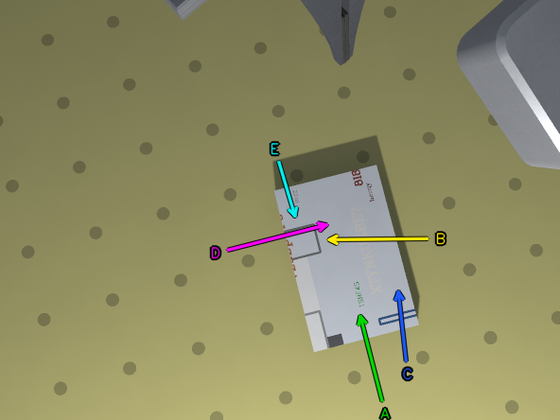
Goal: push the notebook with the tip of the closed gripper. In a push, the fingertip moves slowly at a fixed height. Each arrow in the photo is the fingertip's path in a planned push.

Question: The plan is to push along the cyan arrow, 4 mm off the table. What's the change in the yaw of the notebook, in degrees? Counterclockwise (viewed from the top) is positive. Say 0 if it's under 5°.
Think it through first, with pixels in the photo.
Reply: The push goes from [278, 162] to [294, 216].
In the photo, it goes mostly down.
The center of mass is at [345, 257].
The push's line passes left of the center of mass.
Pushing down, left of the center of mass, turns it counterclockwise.
Answer: 8
